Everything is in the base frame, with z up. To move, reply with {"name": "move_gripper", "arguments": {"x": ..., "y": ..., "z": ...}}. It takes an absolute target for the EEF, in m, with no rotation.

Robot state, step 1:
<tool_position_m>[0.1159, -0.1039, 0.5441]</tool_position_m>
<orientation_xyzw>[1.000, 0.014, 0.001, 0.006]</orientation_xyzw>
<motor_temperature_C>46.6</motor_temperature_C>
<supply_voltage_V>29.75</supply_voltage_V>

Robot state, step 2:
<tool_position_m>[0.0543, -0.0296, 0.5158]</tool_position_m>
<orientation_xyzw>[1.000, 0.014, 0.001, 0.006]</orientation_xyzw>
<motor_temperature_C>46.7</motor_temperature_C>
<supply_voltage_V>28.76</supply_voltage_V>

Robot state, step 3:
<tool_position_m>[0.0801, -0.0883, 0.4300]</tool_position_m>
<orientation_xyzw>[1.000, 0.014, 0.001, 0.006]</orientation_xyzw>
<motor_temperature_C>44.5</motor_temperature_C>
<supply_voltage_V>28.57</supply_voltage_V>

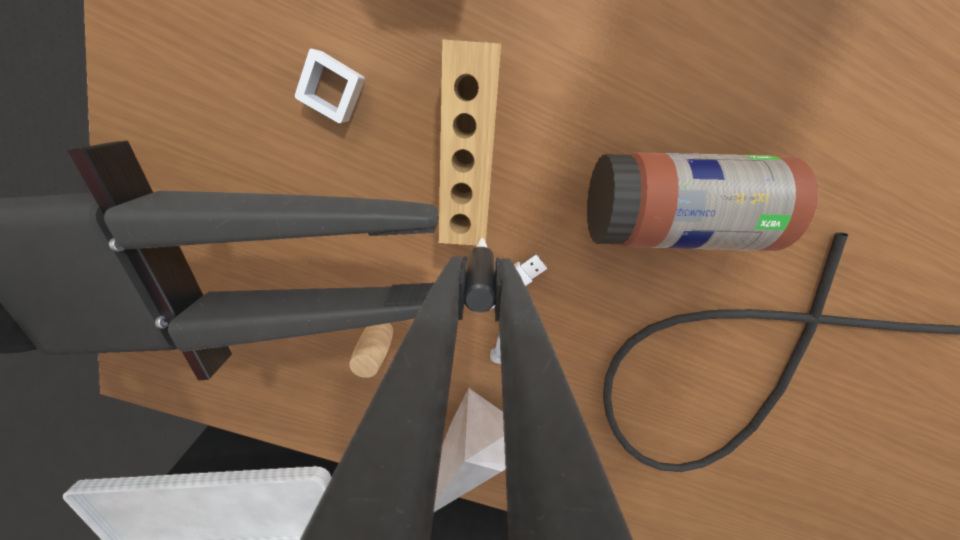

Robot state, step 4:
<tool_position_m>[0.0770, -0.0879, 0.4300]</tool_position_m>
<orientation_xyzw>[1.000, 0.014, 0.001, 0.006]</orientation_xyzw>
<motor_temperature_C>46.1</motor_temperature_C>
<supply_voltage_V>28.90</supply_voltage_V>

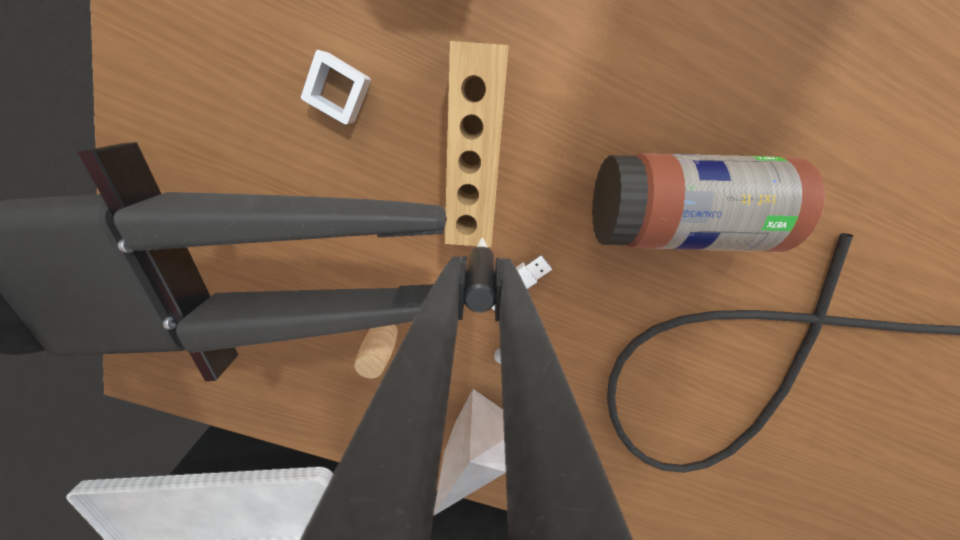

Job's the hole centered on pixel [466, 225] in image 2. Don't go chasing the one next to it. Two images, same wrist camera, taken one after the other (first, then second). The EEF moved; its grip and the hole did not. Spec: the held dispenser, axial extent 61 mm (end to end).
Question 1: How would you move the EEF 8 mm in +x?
{"name": "move_gripper", "arguments": {"x": 0.0850, "y": -0.0879, "z": 0.4300}}
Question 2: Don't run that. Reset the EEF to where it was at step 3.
{"name": "move_gripper", "arguments": {"x": 0.0801, "y": -0.0883, "z": 0.4300}}
